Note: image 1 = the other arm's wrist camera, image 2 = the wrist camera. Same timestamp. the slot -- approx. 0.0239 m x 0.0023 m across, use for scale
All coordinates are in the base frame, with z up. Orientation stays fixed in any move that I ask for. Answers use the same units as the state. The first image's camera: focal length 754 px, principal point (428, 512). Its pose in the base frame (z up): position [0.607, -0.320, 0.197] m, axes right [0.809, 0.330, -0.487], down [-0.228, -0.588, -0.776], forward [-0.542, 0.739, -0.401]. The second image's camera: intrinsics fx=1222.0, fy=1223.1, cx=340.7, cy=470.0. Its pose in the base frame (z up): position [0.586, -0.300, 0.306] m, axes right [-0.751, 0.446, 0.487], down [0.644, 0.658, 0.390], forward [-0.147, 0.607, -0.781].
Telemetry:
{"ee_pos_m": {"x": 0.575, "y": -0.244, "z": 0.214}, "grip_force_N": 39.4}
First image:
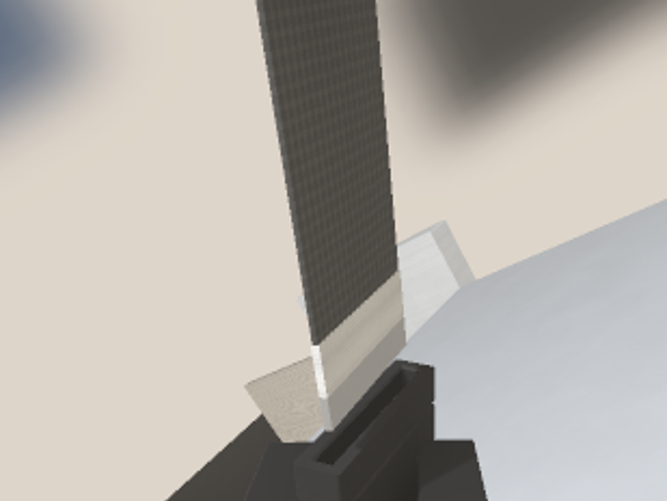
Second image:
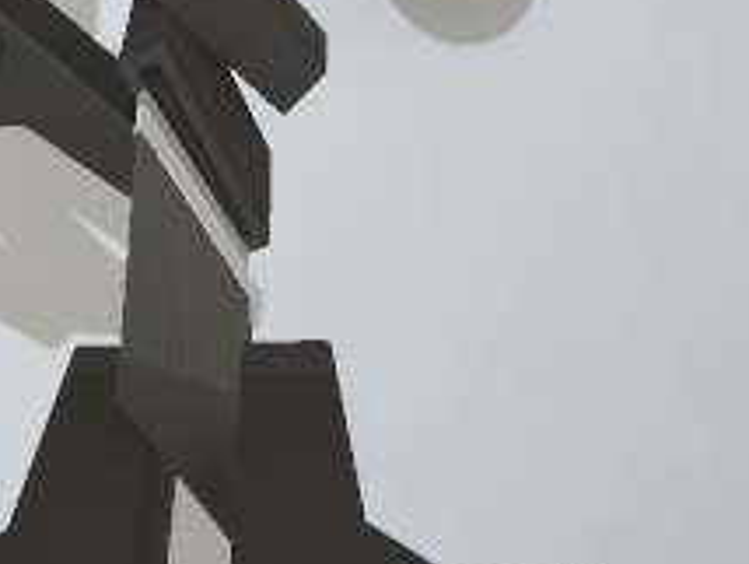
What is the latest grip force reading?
39.4 N

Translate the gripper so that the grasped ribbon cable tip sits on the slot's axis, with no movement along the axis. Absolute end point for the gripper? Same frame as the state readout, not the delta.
{"x": 0.575, "y": -0.244, "z": 0.214}
